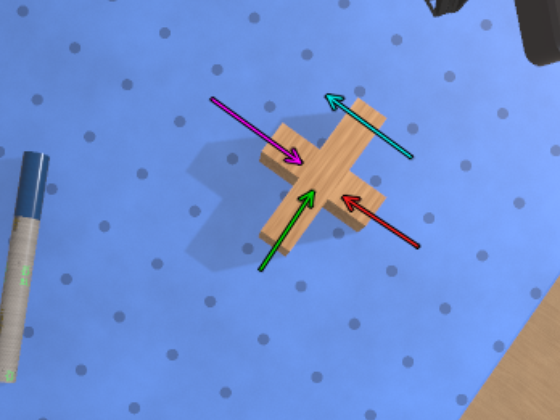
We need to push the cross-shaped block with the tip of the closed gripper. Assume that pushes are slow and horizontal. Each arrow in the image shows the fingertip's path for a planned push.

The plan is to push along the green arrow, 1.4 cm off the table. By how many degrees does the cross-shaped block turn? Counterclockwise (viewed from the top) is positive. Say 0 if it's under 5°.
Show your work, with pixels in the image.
The push goes from (260, 269) to (312, 192).
In the image, it goes mostly up.
The center of mass is at (320, 178).
The push's line passes through the center of mass.
Pushing up, through the center of mass, slides it with almost no turn.
Answer: 0
